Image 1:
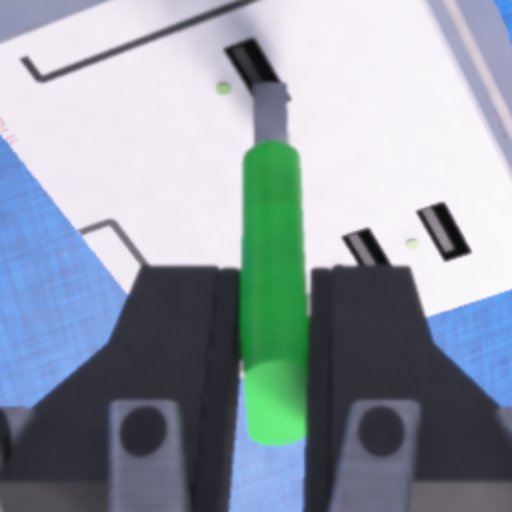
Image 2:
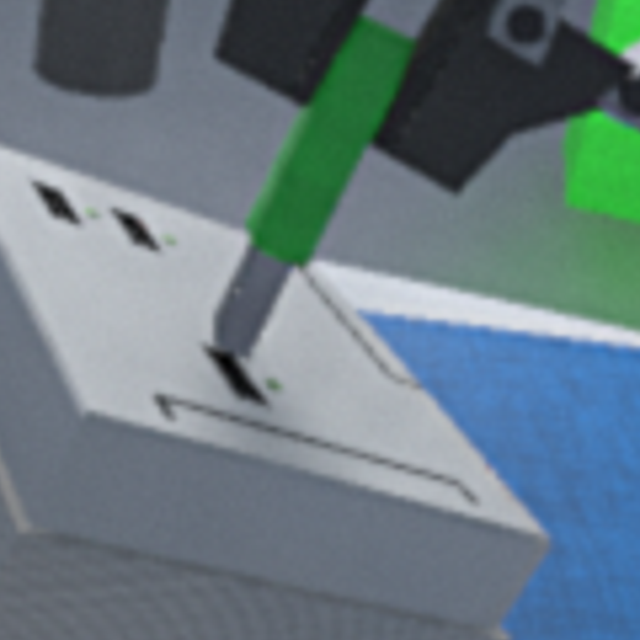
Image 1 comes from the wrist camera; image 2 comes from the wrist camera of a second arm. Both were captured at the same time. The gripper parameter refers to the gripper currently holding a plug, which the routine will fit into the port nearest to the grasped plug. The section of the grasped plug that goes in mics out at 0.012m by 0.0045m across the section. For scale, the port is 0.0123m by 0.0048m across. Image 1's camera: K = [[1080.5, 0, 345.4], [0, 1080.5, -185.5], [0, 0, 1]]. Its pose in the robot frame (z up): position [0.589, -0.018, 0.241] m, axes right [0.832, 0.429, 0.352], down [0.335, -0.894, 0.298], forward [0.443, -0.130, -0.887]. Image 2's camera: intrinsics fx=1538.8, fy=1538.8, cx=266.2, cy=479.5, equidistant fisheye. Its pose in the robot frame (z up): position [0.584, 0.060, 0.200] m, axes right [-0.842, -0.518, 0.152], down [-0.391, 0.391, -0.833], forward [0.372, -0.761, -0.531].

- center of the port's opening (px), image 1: (258, 75)
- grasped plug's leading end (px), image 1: (271, 112)
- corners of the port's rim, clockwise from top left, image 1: (221, 48), (254, 36), (293, 100), (261, 112)
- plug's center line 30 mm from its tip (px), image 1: (275, 318)
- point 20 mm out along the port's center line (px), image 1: (252, 187)
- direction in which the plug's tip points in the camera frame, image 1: [-0.07, -0.54, 0.84]
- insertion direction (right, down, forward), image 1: [-0.04, -0.45, 0.89]
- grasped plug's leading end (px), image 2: (229, 339)
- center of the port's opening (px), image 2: (235, 374)
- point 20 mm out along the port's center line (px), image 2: (318, 221)
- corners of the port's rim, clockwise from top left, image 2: (199, 342), (234, 353), (272, 408), (235, 397)
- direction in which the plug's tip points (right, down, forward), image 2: [-0.43, 0.86, 0.28]
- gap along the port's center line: 1.8 mm
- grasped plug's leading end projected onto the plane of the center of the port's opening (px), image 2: (222, 352)
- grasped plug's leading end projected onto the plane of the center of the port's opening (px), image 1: (272, 103)
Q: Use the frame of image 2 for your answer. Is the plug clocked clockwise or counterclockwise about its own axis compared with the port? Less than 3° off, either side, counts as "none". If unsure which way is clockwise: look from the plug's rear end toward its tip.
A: clockwise
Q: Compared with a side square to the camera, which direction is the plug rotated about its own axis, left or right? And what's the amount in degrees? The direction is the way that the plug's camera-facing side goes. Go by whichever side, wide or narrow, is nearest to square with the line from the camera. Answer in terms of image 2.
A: right, 7°
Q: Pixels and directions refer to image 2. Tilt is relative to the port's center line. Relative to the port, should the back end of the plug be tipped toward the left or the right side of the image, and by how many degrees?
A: Toward the right side, 3 degrees
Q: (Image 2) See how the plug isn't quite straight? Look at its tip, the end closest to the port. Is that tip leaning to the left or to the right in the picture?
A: Right
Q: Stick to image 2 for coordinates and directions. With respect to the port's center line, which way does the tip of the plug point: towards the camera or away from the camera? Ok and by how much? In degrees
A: towards, 5°
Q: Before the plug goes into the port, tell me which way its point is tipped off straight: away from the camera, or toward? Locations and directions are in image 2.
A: Toward
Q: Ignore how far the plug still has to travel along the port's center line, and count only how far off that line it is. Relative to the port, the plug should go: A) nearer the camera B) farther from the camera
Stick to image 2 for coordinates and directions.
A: A
